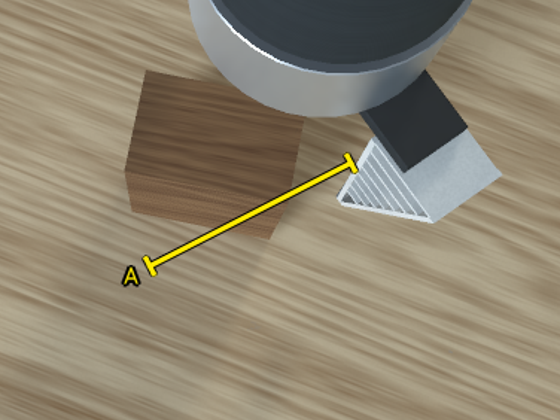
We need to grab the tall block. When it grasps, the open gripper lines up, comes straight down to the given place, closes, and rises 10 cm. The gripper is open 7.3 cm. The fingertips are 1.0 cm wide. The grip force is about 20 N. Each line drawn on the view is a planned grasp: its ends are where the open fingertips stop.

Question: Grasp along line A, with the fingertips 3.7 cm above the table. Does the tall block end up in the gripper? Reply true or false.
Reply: false
